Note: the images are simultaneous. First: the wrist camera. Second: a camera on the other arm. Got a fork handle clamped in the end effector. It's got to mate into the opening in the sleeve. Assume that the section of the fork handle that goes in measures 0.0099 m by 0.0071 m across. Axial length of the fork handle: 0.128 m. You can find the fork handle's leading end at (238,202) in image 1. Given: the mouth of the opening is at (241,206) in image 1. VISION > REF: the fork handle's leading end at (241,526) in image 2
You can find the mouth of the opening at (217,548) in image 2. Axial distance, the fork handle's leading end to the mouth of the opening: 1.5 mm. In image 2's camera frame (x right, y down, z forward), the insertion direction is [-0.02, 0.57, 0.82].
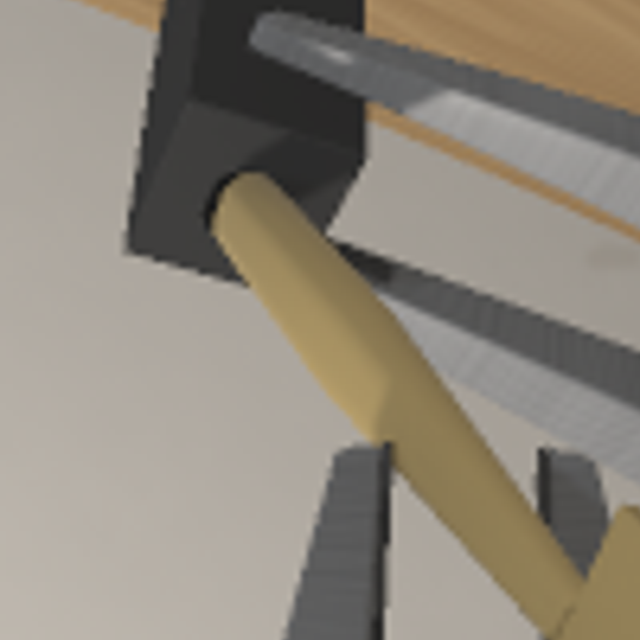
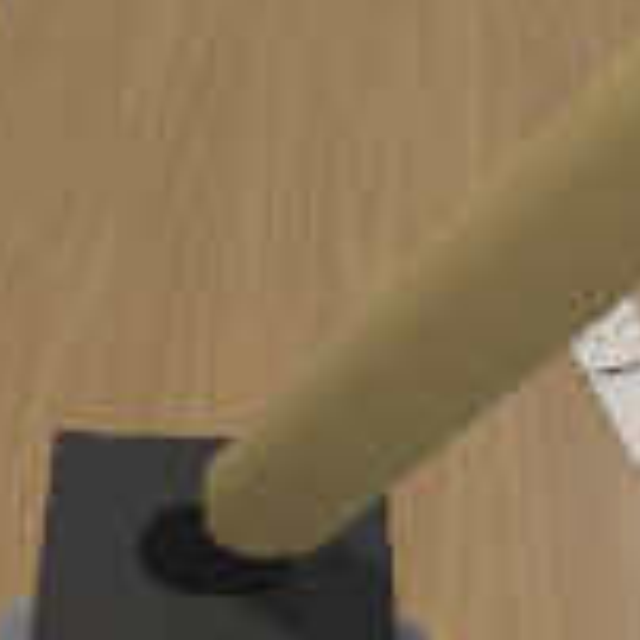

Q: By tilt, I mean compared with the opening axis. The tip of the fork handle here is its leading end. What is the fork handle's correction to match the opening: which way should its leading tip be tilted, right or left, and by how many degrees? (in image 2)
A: Right, 26 degrees
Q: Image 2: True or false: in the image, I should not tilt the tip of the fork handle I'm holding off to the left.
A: True
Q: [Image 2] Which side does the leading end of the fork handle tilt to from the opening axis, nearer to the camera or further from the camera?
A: Further
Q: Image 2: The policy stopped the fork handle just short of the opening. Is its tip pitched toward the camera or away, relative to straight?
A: Its tip is pitched away from the camera.
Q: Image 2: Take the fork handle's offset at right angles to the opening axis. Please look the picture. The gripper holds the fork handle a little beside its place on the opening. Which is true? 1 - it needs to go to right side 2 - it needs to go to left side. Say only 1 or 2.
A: 2
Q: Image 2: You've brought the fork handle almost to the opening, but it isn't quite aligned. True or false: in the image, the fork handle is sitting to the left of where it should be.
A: False
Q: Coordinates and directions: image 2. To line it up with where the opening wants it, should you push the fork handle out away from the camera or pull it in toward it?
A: Pull in
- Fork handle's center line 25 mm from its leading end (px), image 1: (297,276)
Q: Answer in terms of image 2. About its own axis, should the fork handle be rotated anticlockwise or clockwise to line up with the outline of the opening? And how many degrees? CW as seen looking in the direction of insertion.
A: 0 degrees
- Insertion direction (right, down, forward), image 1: [-0.06, -0.79, 0.61]
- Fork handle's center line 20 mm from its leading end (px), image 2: (400,383)
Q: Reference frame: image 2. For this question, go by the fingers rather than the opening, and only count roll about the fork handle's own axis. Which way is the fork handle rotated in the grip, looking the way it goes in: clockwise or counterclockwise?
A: clockwise
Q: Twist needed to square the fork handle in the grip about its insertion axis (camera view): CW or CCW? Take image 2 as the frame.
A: CCW
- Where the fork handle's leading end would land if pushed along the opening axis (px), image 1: (239,194)
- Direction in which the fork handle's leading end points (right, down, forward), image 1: [-0.37, -0.49, 0.79]
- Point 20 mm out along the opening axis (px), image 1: (234,322)
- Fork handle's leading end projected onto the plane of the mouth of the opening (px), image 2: (240,539)
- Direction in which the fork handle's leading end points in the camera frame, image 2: [-0.43, 0.37, 0.82]
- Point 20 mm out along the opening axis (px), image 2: (232,343)
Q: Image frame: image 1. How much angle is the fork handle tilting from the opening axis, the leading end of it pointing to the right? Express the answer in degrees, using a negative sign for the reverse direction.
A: -15
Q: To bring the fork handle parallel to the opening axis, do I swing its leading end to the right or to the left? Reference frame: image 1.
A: Right
